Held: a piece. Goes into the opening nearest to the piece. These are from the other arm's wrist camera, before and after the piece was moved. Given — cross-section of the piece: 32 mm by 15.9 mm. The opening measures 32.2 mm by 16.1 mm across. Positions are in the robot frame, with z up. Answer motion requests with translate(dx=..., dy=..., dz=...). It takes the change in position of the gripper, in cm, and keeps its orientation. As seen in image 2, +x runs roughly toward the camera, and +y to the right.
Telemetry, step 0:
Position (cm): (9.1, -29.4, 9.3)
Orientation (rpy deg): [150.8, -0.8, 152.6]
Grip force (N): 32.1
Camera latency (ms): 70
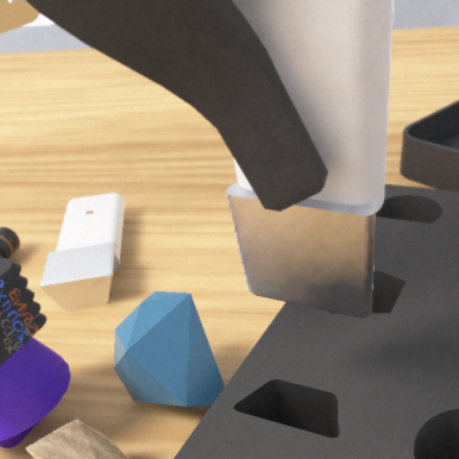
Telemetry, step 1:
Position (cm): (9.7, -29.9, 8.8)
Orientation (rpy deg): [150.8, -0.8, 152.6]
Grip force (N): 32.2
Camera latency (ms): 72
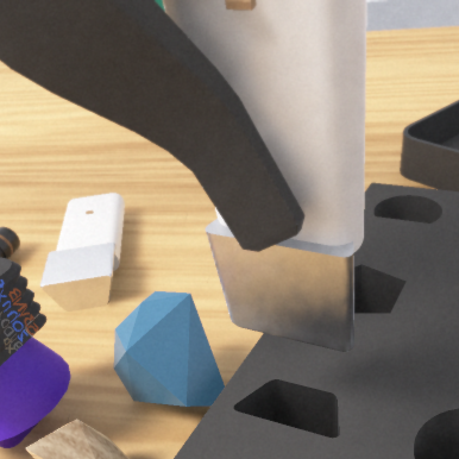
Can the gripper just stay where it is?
translate(dx=0.0, dy=0.0, dz=0.0)
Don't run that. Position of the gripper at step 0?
(9.1, -29.4, 9.3)
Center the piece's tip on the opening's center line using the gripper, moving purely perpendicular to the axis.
translate(dx=0.2, dy=-0.4, dz=0.0)
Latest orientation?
[150.8, -0.8, 152.6]
